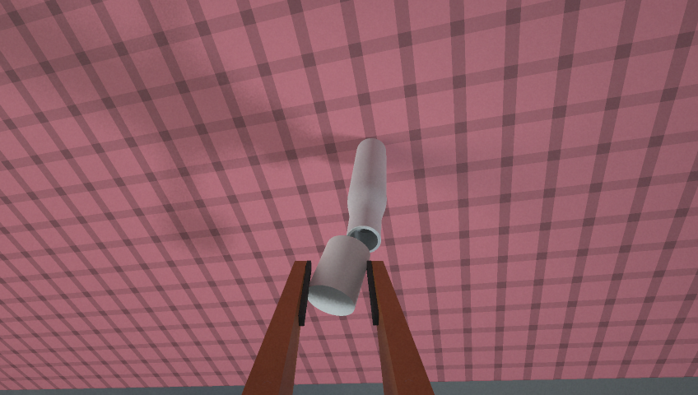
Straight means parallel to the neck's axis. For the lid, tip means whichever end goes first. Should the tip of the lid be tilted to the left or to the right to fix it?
The tip should be tilted to the left.

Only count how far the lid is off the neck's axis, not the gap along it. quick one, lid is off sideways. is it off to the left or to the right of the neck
to the left

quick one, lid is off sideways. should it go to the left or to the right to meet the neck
to the right

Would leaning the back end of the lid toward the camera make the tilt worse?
No

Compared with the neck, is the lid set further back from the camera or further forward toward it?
Further back

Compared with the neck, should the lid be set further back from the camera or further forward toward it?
Further forward

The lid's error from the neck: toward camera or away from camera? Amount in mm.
Away from camera, 2.1 mm.
